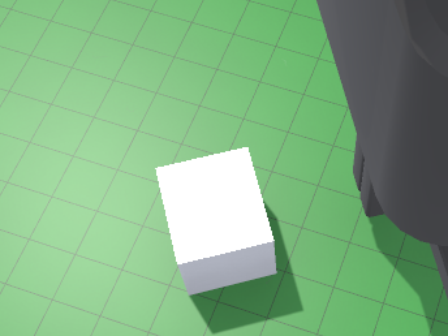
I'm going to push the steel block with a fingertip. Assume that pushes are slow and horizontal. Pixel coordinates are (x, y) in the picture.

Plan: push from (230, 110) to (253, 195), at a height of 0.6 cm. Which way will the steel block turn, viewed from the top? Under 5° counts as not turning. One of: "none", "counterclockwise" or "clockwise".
clockwise

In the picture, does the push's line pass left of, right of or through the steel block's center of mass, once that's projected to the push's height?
Right of it
